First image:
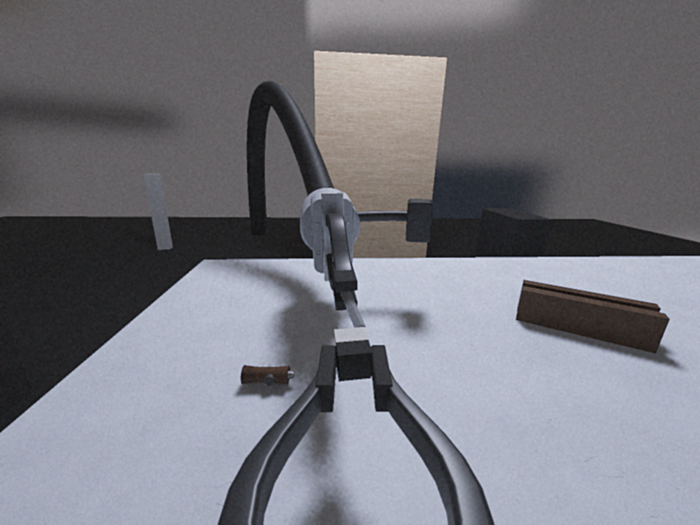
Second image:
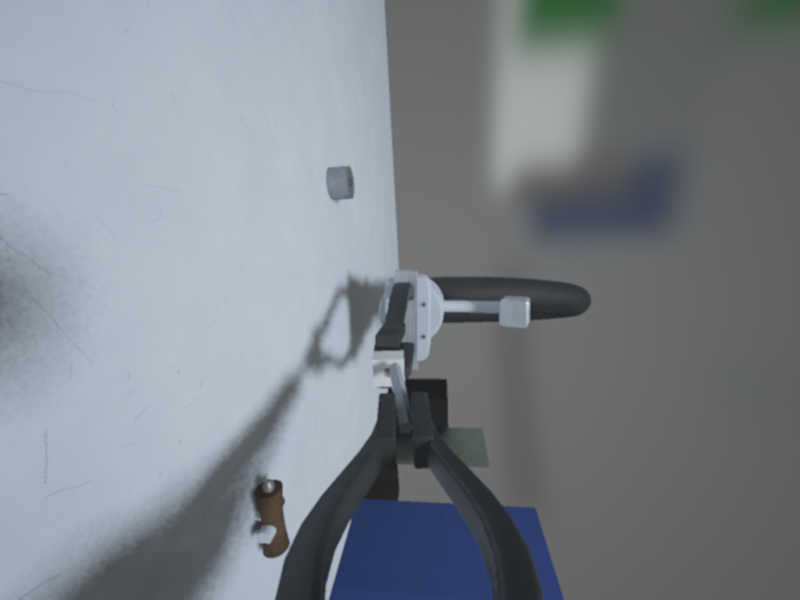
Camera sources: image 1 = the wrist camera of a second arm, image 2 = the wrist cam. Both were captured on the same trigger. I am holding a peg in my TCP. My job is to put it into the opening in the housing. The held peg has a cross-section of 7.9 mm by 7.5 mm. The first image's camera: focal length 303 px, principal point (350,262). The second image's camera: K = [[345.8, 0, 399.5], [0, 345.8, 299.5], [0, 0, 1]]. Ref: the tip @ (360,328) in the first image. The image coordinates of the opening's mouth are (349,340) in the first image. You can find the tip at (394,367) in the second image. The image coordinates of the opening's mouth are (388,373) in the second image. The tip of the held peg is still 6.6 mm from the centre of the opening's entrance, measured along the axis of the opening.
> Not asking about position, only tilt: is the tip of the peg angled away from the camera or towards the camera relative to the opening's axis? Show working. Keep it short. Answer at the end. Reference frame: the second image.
Tip at (394,367)
30 mm back along its center line: (400,400)
If it were straight, that would be at (393,395)
The difference has a component of 6.3 px away from the camera
At about 1.58 px/mm, that's 6.3 / 1.58 = 4.0 mm
Its rear end leans asin(4.0 / 30) = 8° that way, so its tip points towards the camera
Final answer: towards

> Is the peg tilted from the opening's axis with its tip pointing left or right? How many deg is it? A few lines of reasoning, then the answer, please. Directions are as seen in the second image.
Tip at (394,367)
30 mm back along its center line: (400,400)
If it were straight, that would be at (393,395)
The difference has a component of 7.4 px right
At about 1.84 px/mm, that's 7.4 / 1.84 = 4.0 mm
Its rear end leans asin(4.0 / 30) = 8° that way, so its tip points left
Final answer: 8° left

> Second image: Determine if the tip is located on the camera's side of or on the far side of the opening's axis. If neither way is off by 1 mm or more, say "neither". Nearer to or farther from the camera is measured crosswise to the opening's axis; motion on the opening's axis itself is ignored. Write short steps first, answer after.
The second image: tip at (394,367), opening at (388,373)
The first image: tip at (360,328), opening at (349,340)
Let g be the gap along the axis, d the offset away from the second image's camera, and s the offset to the right in the second image
s ≈ 3.5 mm
In the second image it looks -3.7 mm out along the axis: 0.5 g + 0.86 d - 0.01 s = -3.7
In the first image it looks 6.4 mm out along the axis: 0.65 g + 0.07 d + 0.75 s = 6.4
Solving: g = 6.7 mm, d = -8.1 mm
Final answer: camera's side
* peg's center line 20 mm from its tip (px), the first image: (351,309)
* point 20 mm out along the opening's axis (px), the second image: (387,390)
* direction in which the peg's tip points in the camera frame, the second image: [-0.14, -0.44, 0.89]
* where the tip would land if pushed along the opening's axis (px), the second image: (394,362)
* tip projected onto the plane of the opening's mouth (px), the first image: (361,334)

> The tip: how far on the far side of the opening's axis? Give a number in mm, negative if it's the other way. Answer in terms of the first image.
-2.4
